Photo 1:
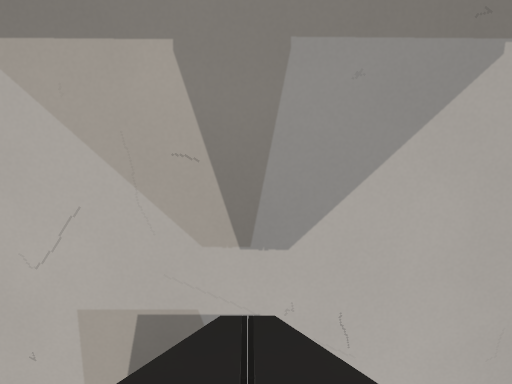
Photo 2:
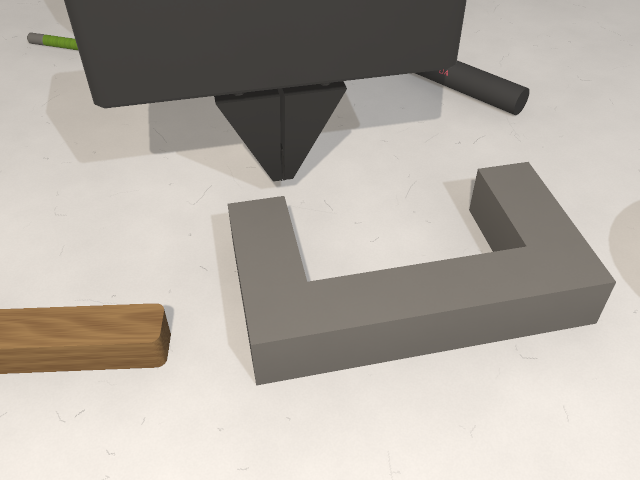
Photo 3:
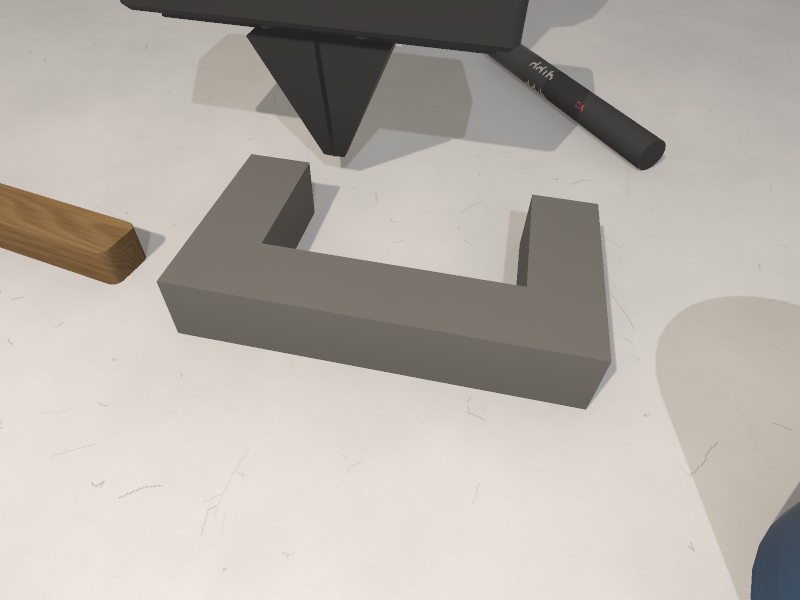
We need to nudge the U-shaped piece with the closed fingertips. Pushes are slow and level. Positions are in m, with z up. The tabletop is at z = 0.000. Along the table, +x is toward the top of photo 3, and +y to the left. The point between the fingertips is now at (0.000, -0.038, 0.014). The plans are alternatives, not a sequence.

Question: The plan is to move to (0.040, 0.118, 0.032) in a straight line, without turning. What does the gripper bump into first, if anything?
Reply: Nothing

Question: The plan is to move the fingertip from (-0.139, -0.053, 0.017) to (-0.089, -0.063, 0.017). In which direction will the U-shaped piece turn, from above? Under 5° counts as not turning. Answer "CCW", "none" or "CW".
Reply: none

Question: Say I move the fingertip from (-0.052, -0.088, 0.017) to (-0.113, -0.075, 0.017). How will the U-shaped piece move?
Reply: It slides, and turns clockwise by about 15° (seen from above).

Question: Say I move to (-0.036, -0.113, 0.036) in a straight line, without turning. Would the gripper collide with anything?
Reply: No

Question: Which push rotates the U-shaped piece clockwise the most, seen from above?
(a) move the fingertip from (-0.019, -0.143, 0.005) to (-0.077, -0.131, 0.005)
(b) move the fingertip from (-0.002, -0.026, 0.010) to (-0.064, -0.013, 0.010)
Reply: (a)

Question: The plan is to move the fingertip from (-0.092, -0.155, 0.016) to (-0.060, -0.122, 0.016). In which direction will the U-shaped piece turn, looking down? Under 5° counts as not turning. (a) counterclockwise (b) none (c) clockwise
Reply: a

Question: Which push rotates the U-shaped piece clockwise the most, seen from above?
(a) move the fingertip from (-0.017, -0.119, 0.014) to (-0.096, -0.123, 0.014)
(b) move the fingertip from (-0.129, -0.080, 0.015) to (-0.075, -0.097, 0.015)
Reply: (a)

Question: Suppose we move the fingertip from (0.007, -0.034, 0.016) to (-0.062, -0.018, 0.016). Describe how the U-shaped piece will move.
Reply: It slides, and turns counterclockwise by about 20° (seen from above).

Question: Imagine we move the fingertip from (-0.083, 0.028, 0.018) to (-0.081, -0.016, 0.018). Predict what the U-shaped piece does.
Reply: It slides along with almost no turn.
